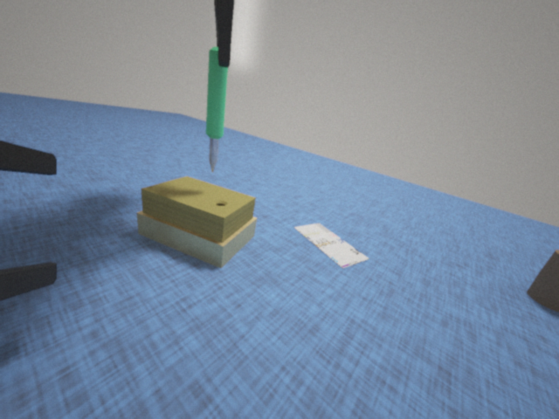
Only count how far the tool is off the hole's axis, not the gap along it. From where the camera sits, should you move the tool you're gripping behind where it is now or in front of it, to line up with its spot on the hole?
In front
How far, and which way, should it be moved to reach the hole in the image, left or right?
6.4 mm right
